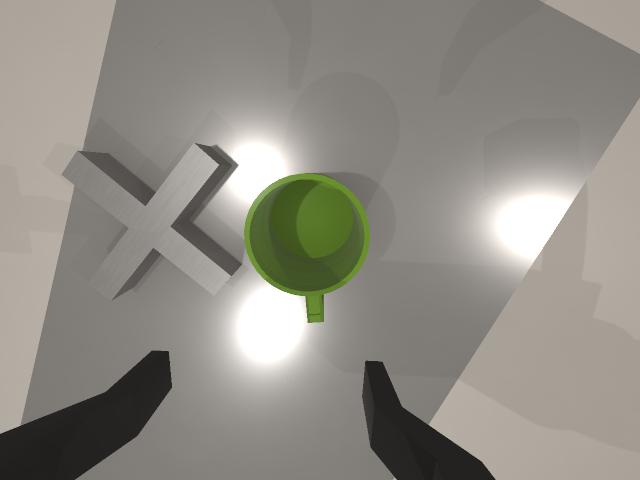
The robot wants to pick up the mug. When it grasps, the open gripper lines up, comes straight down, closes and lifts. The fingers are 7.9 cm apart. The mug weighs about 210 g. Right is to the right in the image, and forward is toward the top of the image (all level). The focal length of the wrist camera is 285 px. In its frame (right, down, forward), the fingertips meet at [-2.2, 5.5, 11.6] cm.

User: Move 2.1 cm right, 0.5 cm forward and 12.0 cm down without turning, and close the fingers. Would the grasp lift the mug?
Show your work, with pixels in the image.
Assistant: Open fingertips: [273, 265] and [370, 269]
Their height above the table: 3.9 cm
Way in: a finger hits the mug at [262, 273].
Answer: No
